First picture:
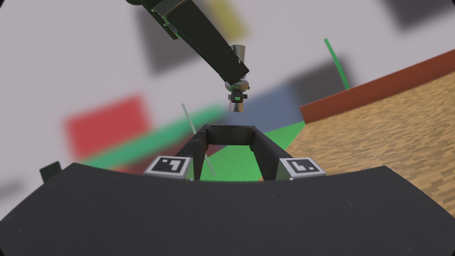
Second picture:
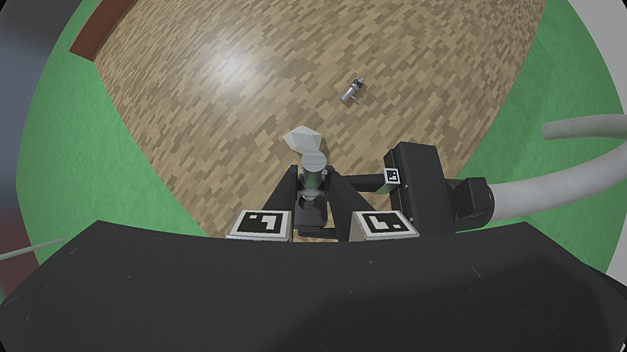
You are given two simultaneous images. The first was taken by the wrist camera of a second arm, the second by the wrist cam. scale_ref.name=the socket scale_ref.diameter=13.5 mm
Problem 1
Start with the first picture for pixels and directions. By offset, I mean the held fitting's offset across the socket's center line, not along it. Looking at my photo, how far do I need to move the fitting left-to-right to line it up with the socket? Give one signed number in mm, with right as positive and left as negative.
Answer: -4 mm
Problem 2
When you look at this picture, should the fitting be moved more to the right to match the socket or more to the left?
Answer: left
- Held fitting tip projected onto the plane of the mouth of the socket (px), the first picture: [235, 125]
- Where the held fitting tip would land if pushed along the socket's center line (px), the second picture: [310, 198]
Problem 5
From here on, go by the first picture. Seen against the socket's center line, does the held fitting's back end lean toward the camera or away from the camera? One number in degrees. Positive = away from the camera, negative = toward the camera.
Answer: -7
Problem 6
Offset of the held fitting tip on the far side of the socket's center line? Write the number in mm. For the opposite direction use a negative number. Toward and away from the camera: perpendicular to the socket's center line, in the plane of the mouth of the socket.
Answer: -3
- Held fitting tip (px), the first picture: [236, 111]
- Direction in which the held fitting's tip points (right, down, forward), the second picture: [-0.06, 0.39, 0.92]
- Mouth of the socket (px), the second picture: [306, 201]
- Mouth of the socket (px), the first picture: [232, 125]
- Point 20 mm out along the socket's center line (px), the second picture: [304, 194]
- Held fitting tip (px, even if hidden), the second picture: [309, 193]
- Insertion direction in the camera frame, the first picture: [-0.03, 1.00, 0.03]
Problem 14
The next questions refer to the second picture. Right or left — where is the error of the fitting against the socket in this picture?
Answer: Right
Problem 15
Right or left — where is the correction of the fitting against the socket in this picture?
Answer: Left
